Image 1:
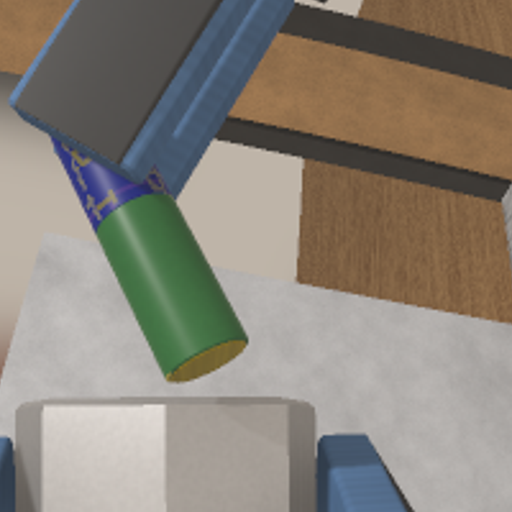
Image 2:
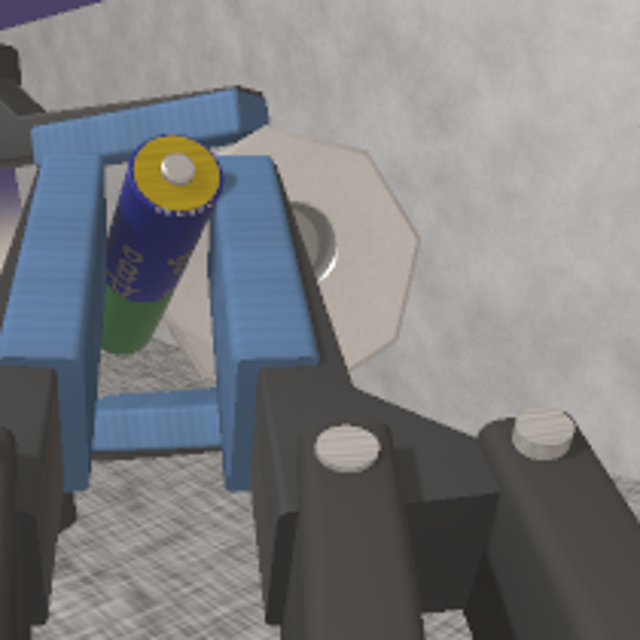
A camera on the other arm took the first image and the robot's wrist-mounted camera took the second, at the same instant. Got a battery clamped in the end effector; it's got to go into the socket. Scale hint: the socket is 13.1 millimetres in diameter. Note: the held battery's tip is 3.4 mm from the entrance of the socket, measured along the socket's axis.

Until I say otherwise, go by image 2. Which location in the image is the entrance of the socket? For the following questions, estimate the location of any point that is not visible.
[294, 245]
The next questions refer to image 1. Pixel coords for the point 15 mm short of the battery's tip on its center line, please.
[153, 253]
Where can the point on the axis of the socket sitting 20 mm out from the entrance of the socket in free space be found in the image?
[147, 270]
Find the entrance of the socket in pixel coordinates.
[147, 404]
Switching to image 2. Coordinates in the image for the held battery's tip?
[119, 322]
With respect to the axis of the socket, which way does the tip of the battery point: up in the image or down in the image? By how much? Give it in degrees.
26 deg down
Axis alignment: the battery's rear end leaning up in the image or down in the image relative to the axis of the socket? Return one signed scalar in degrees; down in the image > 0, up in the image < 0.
-26
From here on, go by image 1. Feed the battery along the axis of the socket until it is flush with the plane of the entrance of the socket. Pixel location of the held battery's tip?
[209, 393]
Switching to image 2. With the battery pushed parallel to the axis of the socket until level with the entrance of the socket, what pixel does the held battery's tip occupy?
[118, 321]
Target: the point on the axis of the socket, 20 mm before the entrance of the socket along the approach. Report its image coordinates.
[325, 243]
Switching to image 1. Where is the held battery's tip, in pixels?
[209, 363]
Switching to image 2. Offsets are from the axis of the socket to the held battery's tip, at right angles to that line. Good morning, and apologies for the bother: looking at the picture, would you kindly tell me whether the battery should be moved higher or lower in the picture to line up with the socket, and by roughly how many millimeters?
Higher, by 11.2 mm
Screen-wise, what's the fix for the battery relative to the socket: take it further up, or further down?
Take it further up on the screen.
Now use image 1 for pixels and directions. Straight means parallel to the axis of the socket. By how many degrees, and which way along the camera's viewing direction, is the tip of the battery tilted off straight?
11° toward the camera
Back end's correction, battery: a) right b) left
a
